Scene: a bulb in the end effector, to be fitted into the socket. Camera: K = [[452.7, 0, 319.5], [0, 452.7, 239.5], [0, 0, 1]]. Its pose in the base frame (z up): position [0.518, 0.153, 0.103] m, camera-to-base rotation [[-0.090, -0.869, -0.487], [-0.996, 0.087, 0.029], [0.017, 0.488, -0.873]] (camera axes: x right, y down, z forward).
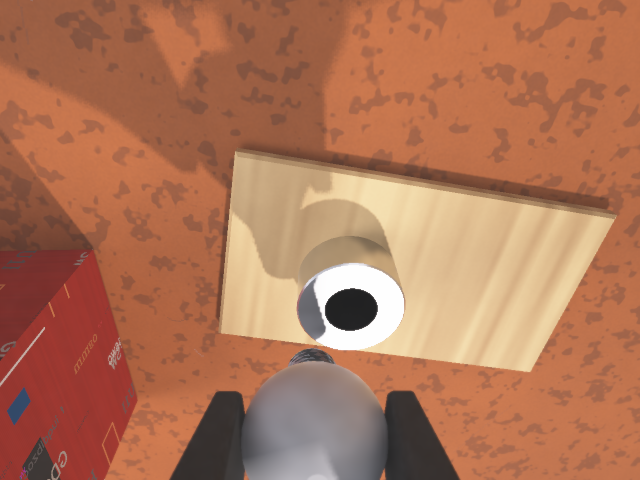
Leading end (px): (311, 370)
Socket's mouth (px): (351, 310)
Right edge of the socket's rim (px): (378, 308)
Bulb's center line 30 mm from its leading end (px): (315, 446)
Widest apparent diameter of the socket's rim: 54 px
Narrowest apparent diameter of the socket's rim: 43 px
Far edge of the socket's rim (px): (351, 331)
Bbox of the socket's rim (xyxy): [324, 288, 377, 331]
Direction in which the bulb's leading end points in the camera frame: [-0.04, -0.14, 0.99]
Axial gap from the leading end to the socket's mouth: 7 mm
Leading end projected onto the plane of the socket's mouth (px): (311, 349)
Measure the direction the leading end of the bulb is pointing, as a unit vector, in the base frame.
[-0.36, 0.06, -0.93]
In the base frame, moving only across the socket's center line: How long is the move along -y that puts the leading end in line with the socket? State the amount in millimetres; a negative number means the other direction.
11
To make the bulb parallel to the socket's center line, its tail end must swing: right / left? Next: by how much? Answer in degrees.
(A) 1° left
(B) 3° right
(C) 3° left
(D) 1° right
C
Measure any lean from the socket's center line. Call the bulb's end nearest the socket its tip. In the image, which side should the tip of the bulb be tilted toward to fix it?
Right
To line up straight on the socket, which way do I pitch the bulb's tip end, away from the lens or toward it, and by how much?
Toward the lens, 21°
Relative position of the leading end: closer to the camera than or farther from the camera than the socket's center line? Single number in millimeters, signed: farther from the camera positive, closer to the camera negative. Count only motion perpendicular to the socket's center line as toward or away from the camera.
12
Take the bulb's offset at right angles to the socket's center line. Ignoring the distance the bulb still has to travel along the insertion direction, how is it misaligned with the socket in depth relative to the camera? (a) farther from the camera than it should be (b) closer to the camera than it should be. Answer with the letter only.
a
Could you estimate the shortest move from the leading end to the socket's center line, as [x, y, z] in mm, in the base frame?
[11.3, -10.5, 0.0]
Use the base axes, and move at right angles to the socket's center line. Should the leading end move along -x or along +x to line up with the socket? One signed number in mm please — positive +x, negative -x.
11
